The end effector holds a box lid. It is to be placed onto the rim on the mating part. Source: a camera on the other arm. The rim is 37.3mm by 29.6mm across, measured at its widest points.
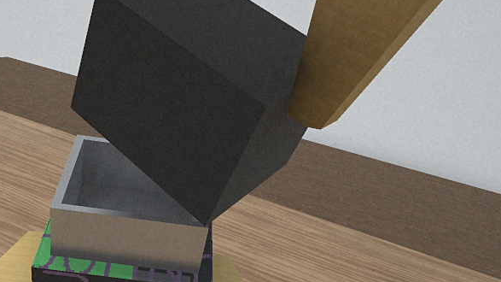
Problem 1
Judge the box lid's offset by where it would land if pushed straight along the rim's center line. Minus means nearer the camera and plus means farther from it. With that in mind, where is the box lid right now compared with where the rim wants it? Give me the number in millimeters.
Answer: -3 mm

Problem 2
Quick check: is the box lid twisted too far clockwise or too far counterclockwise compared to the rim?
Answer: clockwise

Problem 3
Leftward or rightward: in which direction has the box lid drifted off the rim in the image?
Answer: Rightward

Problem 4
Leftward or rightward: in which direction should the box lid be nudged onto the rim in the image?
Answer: Leftward

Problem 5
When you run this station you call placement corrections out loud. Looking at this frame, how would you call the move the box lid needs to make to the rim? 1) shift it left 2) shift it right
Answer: 1

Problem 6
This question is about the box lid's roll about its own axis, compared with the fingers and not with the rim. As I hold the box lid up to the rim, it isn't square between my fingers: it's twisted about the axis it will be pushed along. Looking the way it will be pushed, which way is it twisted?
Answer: Counterclockwise

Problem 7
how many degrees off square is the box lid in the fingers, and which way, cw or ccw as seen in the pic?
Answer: 8° ccw

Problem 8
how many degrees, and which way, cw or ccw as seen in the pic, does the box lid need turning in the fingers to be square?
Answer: 8° cw

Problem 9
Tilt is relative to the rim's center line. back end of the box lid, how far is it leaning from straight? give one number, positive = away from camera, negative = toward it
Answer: -3°

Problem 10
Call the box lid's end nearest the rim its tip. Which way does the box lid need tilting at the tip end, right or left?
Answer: Right

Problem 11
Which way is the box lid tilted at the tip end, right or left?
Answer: Left
